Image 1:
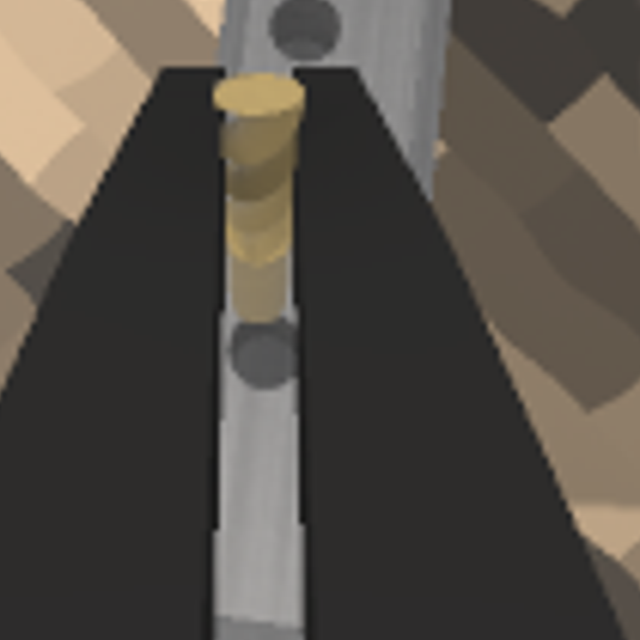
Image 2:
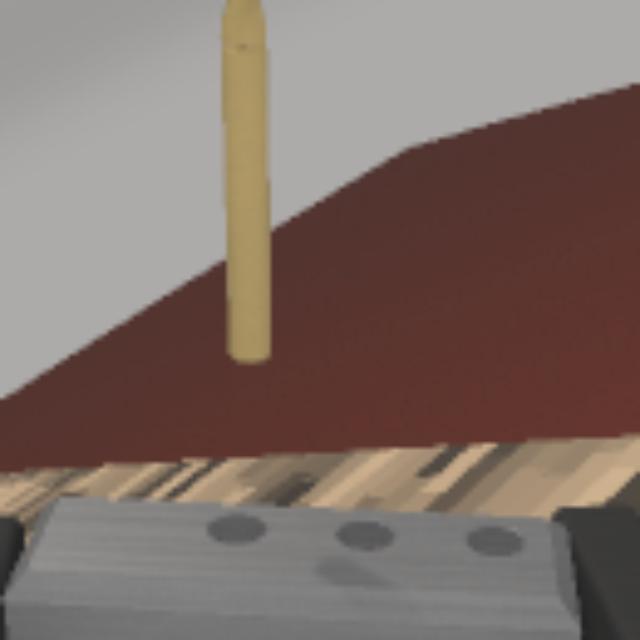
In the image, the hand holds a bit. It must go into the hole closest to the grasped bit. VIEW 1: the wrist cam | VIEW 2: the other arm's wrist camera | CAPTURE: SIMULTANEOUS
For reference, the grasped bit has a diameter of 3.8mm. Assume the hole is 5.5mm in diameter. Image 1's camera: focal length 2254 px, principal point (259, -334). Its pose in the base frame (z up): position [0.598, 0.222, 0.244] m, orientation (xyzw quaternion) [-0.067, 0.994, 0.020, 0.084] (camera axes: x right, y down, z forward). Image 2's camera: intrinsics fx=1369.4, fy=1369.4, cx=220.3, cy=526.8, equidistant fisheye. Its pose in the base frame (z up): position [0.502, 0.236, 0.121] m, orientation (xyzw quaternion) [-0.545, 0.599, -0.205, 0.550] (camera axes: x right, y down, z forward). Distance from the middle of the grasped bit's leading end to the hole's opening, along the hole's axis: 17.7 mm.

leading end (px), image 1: (258, 295)
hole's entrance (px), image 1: (265, 349)
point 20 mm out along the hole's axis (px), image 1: (266, 316)
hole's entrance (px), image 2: (237, 528)
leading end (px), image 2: (250, 356)
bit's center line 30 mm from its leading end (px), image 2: (243, 24)
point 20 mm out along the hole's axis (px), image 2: (232, 335)
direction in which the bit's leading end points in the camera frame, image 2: [0.03, 0.85, 0.52]
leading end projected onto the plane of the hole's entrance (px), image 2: (253, 524)
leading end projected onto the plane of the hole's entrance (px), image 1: (258, 327)
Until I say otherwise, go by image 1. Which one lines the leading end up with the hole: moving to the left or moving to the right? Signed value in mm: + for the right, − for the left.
0.5
